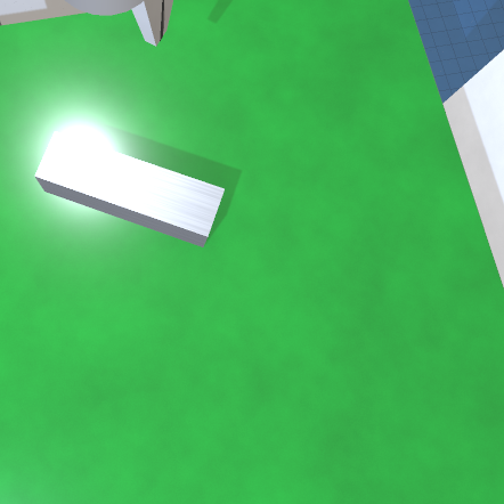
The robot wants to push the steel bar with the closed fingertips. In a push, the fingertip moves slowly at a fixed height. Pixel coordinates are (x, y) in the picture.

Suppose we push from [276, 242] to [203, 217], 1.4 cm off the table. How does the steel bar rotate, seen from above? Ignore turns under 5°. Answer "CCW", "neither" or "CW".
neither
